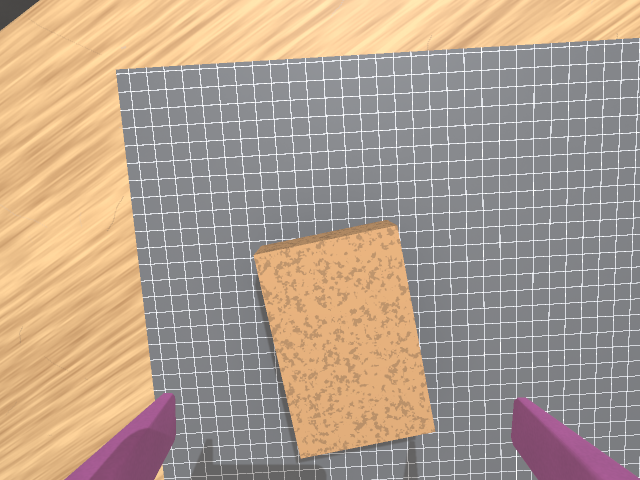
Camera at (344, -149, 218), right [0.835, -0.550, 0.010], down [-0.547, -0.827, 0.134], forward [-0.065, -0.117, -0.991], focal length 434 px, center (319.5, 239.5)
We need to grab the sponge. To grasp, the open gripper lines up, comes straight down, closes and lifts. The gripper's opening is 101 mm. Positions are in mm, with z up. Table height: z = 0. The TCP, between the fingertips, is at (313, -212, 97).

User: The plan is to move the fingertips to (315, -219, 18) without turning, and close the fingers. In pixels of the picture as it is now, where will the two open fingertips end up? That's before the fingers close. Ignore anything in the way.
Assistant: (238, 336) and (448, 339)

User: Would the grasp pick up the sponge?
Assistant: Yes
